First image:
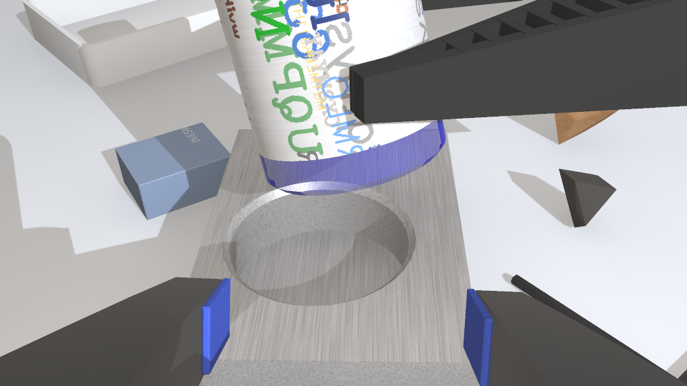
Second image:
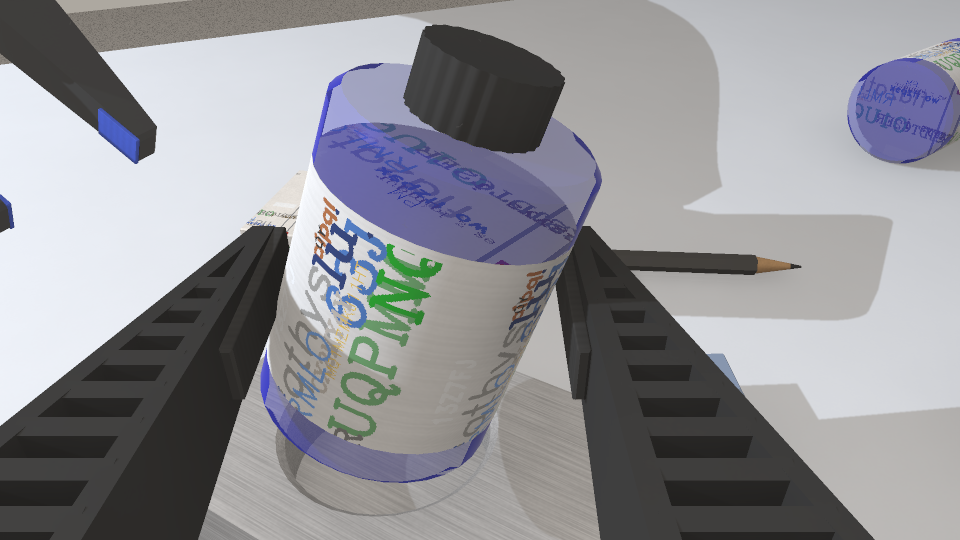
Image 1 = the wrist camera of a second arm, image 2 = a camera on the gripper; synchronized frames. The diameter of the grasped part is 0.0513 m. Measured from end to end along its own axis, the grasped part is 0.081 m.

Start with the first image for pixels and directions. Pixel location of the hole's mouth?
[319, 236]
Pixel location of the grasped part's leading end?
[356, 161]
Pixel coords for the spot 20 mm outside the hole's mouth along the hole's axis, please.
[315, 180]
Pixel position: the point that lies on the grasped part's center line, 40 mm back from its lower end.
[323, 18]
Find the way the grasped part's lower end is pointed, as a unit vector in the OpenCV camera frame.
[0.22, 0.91, 0.35]
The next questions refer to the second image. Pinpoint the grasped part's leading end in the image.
[376, 397]
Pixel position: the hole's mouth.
[388, 423]
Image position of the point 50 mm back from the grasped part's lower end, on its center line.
[441, 207]
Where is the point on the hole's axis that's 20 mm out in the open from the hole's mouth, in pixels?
[382, 364]
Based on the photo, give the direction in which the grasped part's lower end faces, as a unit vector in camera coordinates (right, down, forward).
[-0.32, 0.81, 0.49]
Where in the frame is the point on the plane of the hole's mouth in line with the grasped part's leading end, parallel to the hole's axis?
[383, 463]
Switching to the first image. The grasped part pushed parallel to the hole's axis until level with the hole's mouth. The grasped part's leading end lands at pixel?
[357, 222]
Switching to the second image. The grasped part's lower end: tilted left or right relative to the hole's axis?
left
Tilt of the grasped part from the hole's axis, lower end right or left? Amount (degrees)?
left, 19°
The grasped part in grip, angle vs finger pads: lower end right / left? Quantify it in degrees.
left, 19°
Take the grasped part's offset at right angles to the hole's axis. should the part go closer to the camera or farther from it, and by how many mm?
farther from the camera, 13 mm
